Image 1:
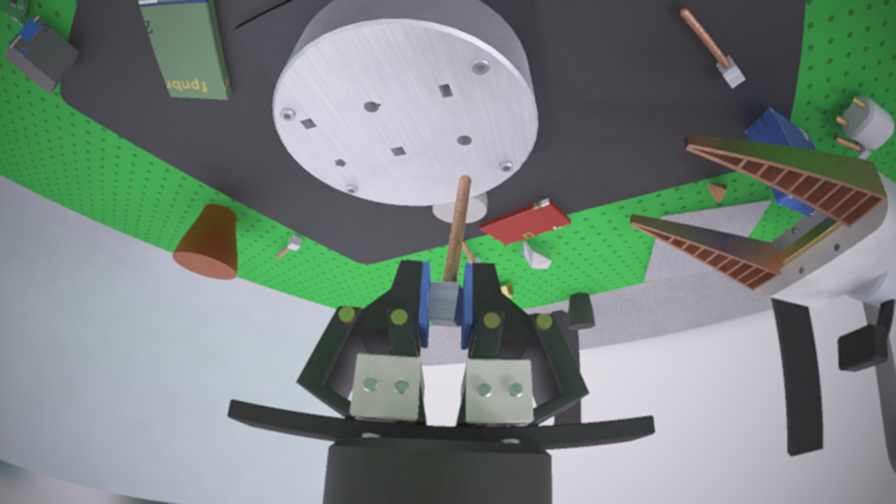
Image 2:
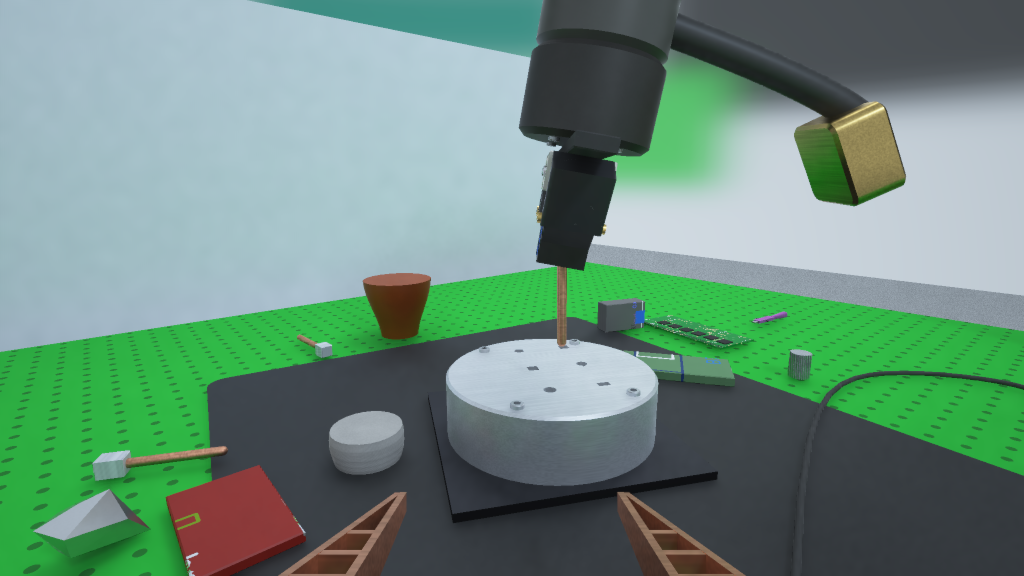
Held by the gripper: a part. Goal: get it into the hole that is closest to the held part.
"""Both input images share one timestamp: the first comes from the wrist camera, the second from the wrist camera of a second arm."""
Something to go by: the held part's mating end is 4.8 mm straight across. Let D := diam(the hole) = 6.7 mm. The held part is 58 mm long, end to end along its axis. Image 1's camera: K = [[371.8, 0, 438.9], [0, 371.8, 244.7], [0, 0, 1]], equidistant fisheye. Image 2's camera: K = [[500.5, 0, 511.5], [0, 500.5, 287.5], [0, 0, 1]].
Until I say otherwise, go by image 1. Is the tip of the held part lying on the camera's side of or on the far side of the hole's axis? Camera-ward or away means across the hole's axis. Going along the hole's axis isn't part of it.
camera's side
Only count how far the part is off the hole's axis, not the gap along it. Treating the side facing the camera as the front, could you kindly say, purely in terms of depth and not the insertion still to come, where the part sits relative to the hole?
In front of it
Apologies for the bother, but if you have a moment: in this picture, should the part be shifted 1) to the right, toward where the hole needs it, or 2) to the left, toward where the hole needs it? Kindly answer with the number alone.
2
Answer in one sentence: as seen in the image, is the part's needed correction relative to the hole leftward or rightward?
Its needed correction is leftward.
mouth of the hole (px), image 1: [464, 140]
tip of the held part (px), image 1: [465, 176]
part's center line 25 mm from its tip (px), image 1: [457, 233]
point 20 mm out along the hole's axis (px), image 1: [464, 177]
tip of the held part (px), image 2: [561, 346]
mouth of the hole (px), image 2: [549, 389]
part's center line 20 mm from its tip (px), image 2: [561, 306]
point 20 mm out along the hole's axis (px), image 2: [550, 352]
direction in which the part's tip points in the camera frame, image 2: [0.00, 1.00, 0.09]
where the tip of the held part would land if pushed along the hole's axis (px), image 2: [560, 390]
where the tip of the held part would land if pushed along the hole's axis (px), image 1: [466, 132]
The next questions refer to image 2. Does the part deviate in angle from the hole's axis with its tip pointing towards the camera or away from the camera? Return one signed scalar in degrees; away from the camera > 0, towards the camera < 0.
-7
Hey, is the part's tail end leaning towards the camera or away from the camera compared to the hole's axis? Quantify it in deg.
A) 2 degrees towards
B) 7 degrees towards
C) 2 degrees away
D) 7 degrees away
D
